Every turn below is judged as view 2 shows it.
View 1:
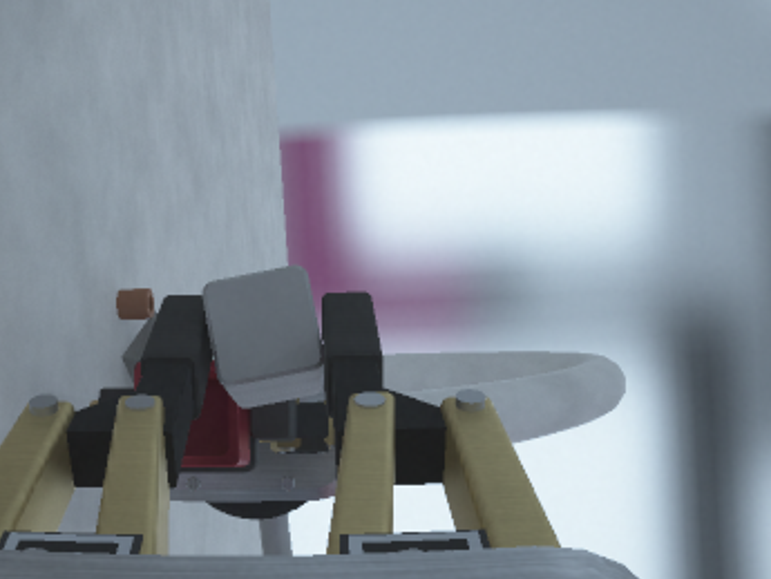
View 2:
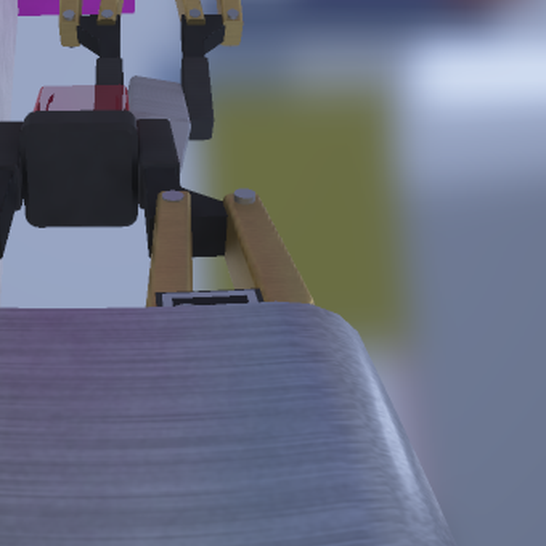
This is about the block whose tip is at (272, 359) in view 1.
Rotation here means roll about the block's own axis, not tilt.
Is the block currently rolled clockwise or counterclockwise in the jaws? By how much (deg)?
clockwise, 10.3°
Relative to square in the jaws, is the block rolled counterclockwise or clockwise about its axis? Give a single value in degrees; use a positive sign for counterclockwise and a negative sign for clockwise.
-10.3
